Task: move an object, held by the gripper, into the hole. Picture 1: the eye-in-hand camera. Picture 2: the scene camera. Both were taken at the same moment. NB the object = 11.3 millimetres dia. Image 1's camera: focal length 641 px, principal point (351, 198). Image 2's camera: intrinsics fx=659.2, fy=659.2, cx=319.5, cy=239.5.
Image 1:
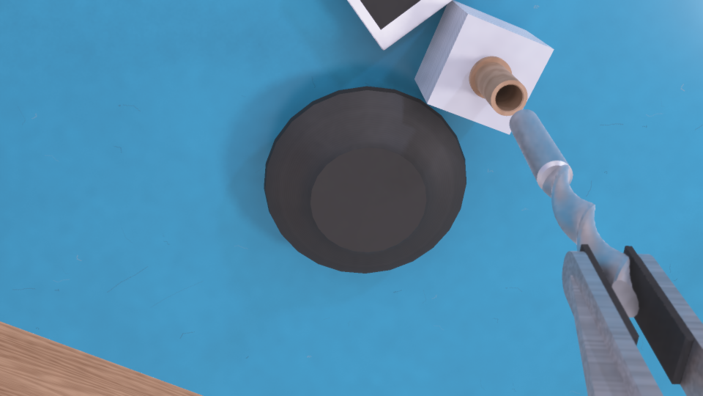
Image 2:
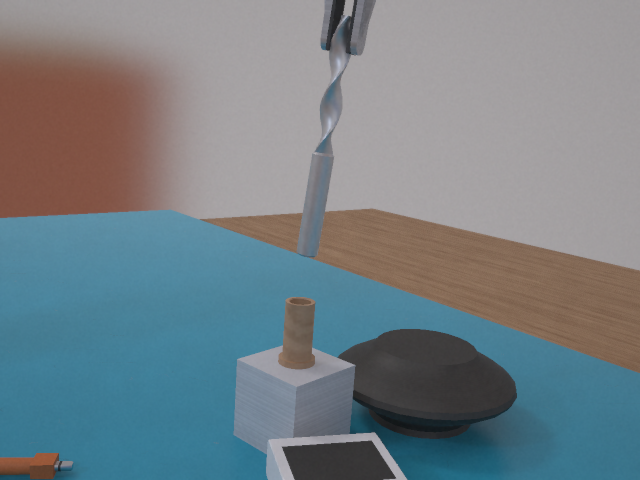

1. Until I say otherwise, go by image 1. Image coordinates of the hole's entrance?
(509, 98)

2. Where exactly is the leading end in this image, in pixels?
(523, 122)

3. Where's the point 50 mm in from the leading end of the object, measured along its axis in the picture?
(552, 172)

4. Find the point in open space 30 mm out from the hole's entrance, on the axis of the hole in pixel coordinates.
(530, 121)

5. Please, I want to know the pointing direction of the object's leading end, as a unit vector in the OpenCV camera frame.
[0.05, -0.44, 0.90]

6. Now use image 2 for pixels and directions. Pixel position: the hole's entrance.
(300, 301)

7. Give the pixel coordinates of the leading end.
(306, 255)

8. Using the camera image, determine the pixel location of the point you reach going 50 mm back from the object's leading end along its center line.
(322, 161)

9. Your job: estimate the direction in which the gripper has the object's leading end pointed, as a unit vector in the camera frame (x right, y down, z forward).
[-0.16, 0.96, 0.23]

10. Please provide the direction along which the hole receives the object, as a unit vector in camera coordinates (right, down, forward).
[-0.07, 0.98, 0.20]

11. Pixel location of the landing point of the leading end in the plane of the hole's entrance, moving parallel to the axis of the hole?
(303, 300)

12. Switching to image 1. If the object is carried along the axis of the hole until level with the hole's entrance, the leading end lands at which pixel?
(506, 102)

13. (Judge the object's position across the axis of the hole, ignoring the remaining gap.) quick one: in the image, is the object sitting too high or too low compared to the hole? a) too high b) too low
b

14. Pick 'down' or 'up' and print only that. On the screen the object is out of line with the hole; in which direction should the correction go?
up

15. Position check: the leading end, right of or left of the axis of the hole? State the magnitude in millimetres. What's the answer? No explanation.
Left, 1.0 mm

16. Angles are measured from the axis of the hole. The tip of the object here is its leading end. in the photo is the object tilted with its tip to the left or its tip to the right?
right

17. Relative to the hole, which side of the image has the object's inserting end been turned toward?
Right
